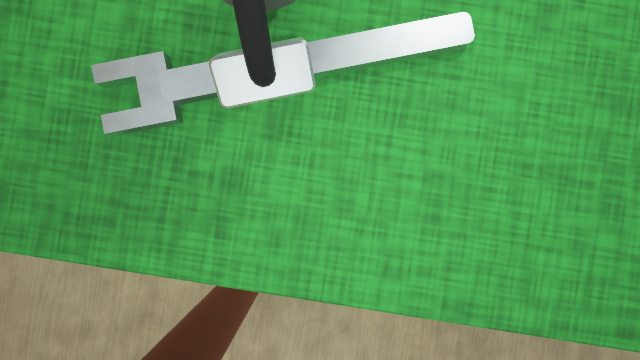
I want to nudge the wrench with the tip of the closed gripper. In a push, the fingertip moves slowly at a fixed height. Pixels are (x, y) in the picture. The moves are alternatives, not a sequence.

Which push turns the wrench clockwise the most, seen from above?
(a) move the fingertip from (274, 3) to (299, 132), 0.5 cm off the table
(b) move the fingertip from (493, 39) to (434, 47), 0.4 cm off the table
(a)
